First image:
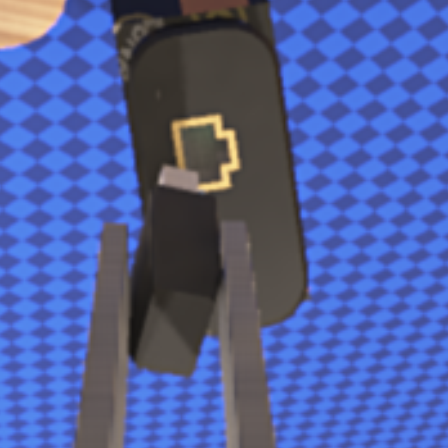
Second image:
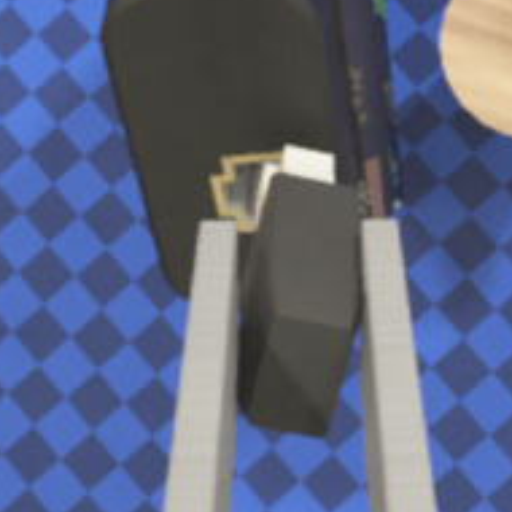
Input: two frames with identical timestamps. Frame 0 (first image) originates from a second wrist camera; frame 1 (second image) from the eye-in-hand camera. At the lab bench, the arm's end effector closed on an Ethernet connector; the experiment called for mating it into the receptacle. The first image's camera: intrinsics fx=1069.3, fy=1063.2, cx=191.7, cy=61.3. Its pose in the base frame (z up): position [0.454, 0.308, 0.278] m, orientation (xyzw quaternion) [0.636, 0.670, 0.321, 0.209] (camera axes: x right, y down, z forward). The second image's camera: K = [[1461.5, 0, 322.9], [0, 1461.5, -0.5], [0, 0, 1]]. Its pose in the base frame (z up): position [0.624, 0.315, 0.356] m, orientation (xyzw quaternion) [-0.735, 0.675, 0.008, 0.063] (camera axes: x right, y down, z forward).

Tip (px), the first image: (173, 195)
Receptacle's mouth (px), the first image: (201, 154)
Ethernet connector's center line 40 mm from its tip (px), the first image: (173, 311)
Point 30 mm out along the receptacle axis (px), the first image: (211, 187)
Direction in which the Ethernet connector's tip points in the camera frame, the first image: [-0.02, -0.34, 0.94]
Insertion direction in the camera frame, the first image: [-0.05, -0.10, 0.99]
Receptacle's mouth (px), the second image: (262, 192)
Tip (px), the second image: (299, 186)
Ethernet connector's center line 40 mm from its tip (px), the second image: (300, 347)
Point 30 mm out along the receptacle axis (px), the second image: (250, 348)
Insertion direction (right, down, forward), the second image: [0.01, -0.56, 0.83]
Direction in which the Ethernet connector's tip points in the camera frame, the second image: [-0.02, -0.34, 0.94]
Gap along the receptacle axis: 6.1 mm
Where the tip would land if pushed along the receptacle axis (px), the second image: (300, 158)
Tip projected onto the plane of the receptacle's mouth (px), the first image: (172, 188)
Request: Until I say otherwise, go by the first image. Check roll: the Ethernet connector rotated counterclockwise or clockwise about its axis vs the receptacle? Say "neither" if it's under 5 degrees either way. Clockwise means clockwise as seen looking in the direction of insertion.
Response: Clockwise
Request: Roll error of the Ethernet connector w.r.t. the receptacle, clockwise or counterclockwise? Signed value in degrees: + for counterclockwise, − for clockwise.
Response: -22
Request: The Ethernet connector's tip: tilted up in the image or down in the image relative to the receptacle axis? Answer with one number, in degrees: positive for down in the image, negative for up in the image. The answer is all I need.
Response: -14
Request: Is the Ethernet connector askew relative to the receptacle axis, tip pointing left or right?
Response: Right
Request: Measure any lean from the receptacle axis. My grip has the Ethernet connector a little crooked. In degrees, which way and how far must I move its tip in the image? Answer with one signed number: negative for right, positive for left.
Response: 2°
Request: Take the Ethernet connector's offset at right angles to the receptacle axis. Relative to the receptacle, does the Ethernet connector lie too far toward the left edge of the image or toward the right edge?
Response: It lies too far toward the left edge.
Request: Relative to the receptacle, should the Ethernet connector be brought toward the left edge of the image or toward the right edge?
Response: It should be brought toward the right edge.
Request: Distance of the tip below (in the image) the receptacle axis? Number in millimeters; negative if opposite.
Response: +6.7
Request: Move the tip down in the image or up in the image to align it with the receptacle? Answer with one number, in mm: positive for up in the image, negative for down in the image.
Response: +6.7
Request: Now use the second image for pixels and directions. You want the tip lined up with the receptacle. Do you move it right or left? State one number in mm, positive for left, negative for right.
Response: +5.3
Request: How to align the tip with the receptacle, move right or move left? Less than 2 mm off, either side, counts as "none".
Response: Left
